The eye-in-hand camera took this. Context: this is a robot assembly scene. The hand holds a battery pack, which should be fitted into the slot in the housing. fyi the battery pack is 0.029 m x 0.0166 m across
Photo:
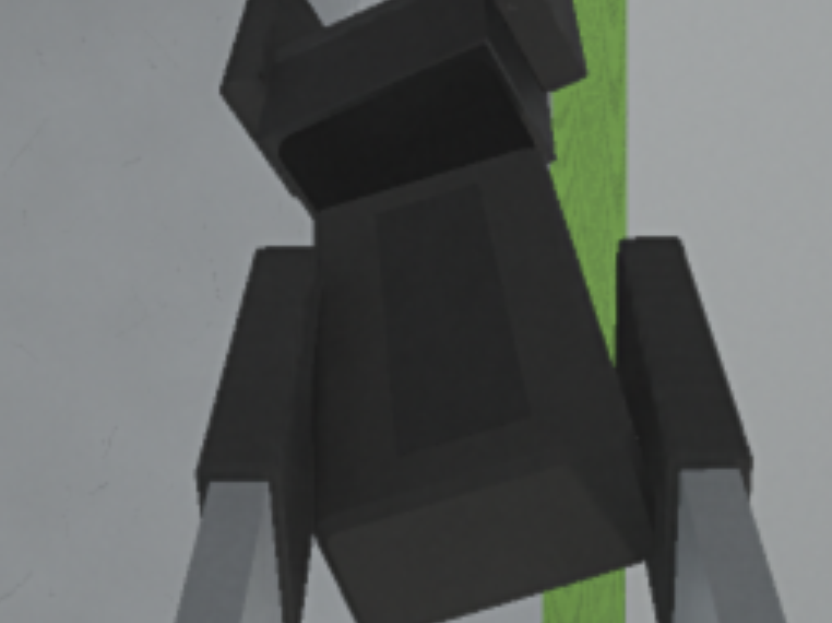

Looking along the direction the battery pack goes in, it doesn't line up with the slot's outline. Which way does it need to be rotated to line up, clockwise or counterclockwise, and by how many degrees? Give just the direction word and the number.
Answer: counterclockwise 11
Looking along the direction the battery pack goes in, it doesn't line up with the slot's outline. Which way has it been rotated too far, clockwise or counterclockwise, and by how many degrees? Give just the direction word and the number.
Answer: clockwise 11
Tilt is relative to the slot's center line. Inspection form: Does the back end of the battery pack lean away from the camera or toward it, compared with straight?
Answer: The back end leans 3° toward the camera.
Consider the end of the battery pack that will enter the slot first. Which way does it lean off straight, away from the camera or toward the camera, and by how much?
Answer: Away from the camera, 3°
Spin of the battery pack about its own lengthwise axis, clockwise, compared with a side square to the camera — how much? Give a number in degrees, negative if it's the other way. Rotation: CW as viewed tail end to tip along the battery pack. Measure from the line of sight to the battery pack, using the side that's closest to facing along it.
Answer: -8
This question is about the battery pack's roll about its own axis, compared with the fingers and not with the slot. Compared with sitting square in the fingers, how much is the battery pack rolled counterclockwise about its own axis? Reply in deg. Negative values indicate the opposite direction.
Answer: 14
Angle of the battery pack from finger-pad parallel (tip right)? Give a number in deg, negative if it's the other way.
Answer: -6
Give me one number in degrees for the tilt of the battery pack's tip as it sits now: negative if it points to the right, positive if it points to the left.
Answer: +6°
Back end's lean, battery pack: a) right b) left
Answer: a
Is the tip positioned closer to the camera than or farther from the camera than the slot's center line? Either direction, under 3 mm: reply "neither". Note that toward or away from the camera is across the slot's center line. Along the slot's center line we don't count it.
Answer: neither
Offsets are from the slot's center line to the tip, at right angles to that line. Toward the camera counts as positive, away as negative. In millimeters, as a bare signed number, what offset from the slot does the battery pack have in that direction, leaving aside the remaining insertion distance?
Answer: -2.3
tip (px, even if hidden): (442, 227)
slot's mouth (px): (407, 151)
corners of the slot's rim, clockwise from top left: (268, 143), (482, 50), (544, 158), (337, 242)
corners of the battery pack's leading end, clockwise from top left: (317, 213), (533, 148), (561, 241), (355, 303)
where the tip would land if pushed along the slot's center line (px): (442, 166)
